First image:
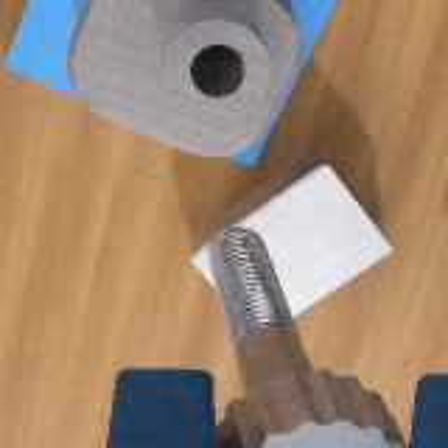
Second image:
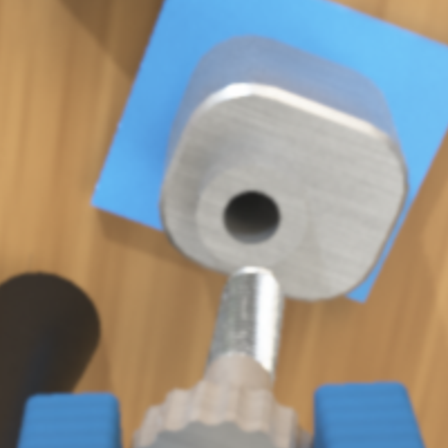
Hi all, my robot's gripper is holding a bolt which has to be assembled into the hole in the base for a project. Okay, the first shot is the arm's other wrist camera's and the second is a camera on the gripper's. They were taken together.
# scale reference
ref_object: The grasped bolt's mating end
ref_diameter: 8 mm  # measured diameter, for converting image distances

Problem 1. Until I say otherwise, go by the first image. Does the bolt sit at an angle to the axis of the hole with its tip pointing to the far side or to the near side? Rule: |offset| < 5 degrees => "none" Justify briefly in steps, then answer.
Tip at (236, 251)
30 mm back along its center line: (278, 381)
If it were straight, that would be at (257, 380)
The difference has a component of 5.8 px to the far side
At about 7.83 px/mm, that's 5.8 / 7.83 = 0.7 mm
Its tail end leans asin(0.7 / 30) = 1° that way, so its tip points to the near side
=> none
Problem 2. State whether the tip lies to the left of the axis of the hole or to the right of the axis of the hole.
Left
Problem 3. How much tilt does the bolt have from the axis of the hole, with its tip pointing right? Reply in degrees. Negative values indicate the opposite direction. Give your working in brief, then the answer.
Tip at (236, 251)
30 mm back along its center line: (278, 381)
If it were straight, that would be at (257, 380)
The difference has a component of 20.3 px right
At about 9.31 px/mm, that's 20.3 / 9.31 = 2.2 mm
Its tail end leans asin(2.2 / 30) = 4° that way, so its tip points left
=> -4
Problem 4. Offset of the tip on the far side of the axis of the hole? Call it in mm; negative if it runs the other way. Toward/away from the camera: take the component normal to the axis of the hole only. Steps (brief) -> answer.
The first image: tip at (236, 251), hole at (217, 71)
The second image: tip at (253, 294), hole at (251, 217)
Let g be the gap along the axis, d the offset away from the first image's camera, and s the offset to the right in the first image
s ≈ -2.0 mm
In the first image it looks 23.9 mm out along the axis: 0.31 g + 0.95 d + 0.02 s = 23.9
In the second image it looks 9.8 mm out along the axis: 0.37 g - 0.91 d + 0.19 s = 9.8
Solving: g = 49.6 mm, d = 9.0 mm
=> 9.0
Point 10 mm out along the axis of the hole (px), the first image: (221, 89)
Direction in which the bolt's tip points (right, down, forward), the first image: [-0.14, -0.40, 0.91]
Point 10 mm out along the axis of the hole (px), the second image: (251, 241)
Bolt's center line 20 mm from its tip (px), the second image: (241, 365)
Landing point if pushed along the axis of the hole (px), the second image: (252, 164)
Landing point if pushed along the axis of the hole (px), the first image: (214, 121)
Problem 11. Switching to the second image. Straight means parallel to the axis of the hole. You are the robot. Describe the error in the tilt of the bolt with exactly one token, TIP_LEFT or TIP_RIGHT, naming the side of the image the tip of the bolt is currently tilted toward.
TIP_RIGHT
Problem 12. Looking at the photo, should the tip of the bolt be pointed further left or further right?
It should be pointed further left.
